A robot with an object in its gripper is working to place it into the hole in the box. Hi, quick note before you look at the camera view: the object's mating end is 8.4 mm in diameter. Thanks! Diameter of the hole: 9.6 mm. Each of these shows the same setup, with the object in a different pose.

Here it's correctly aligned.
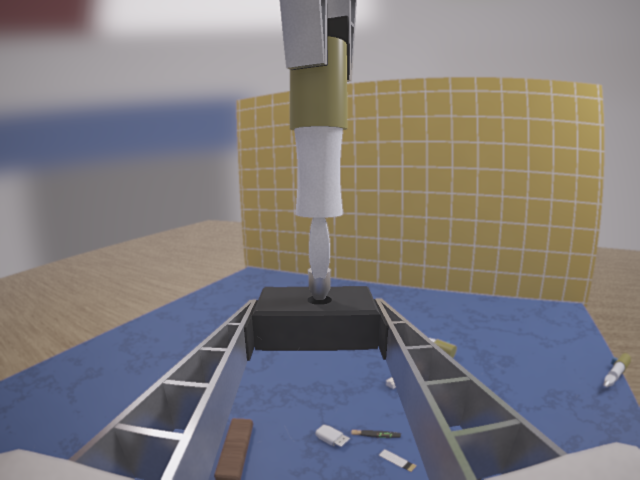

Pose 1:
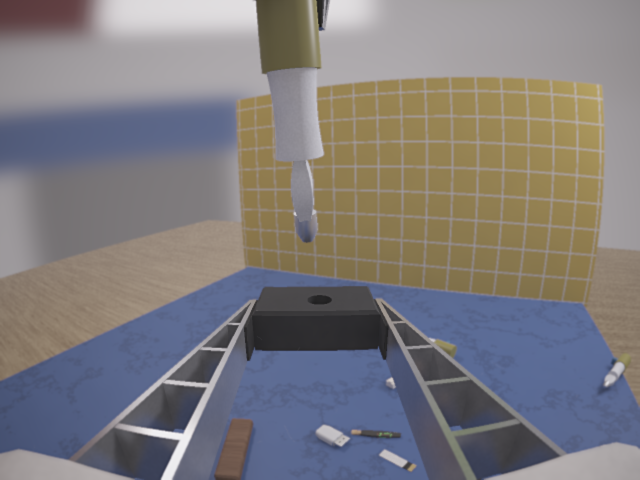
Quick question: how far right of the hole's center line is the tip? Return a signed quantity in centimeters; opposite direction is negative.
-0.43
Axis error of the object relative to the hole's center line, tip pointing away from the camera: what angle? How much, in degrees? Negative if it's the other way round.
11
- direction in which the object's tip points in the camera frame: [0.08, 0.91, 0.41]

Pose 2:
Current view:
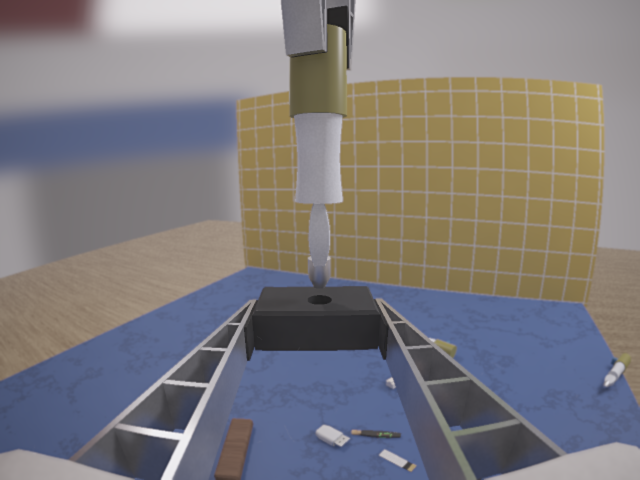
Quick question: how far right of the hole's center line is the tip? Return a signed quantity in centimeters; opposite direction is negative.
0.00
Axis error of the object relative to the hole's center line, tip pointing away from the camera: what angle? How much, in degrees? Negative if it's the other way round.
0
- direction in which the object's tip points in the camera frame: [0.01, 0.98, 0.22]

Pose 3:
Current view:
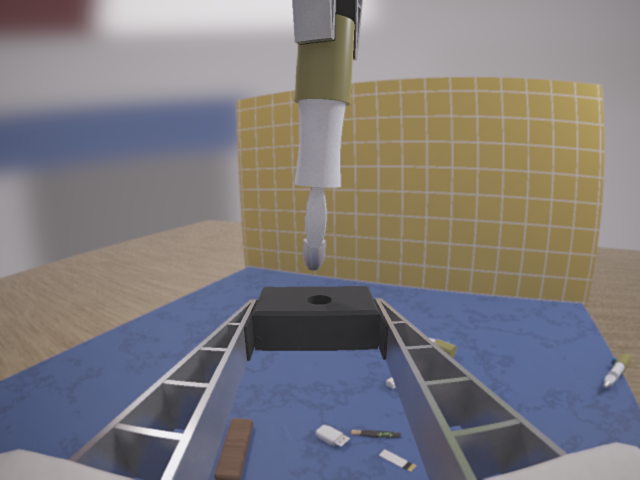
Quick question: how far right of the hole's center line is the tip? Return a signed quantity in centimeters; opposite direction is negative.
-0.24
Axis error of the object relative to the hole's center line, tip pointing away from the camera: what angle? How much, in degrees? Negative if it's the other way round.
2
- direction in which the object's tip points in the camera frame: [-0.06, 0.97, 0.25]

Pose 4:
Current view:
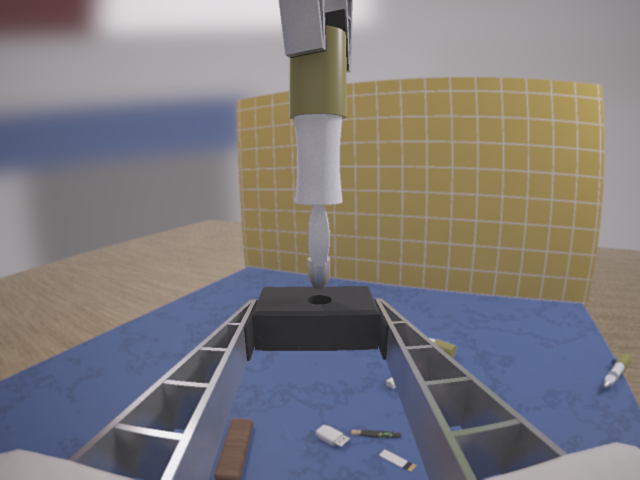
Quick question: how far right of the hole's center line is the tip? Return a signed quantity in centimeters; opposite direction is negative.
-0.01
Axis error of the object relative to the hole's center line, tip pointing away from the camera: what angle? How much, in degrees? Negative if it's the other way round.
0
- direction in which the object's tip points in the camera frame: [0.01, 0.97, 0.22]

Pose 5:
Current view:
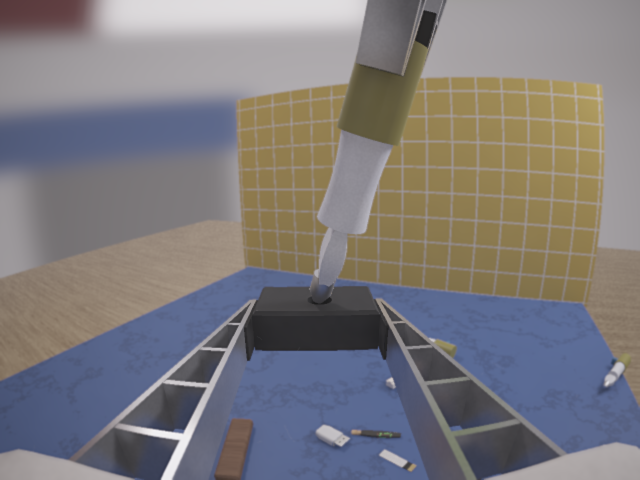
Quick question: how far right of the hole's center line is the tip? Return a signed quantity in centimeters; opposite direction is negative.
-0.07
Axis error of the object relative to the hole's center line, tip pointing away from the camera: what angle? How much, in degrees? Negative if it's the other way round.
12
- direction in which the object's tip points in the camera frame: [-0.25, 0.88, 0.41]

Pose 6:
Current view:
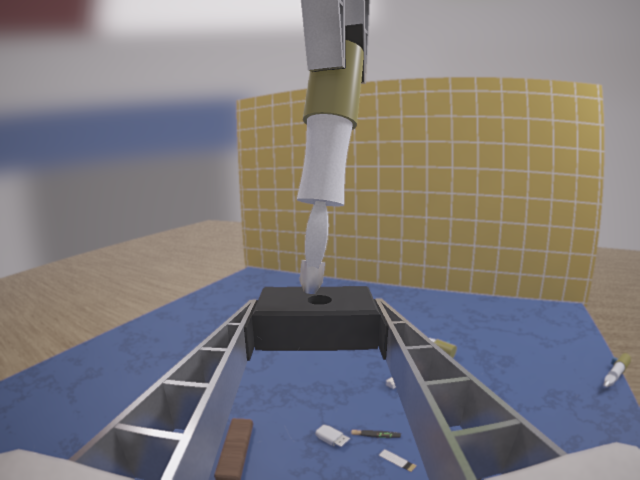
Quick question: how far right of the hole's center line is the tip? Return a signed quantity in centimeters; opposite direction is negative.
-0.36
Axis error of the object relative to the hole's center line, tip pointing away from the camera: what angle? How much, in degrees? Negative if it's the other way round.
-14
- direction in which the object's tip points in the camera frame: [-0.12, 0.99, -0.01]

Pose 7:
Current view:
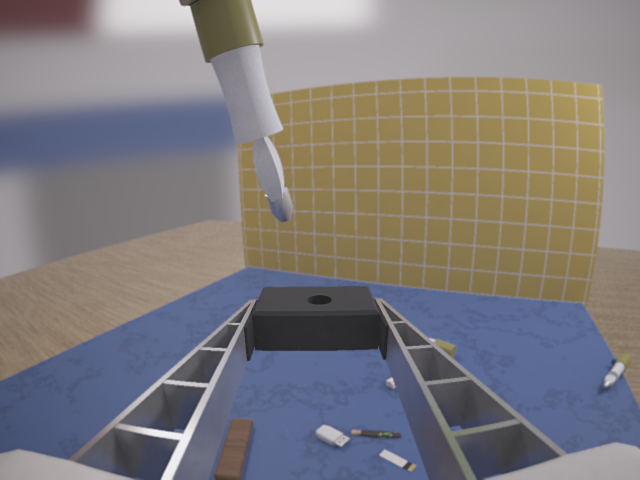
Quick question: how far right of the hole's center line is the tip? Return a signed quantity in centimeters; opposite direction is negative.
-1.24
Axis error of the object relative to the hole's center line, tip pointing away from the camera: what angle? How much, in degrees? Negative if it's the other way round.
13
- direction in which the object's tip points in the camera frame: [0.25, 0.87, 0.43]
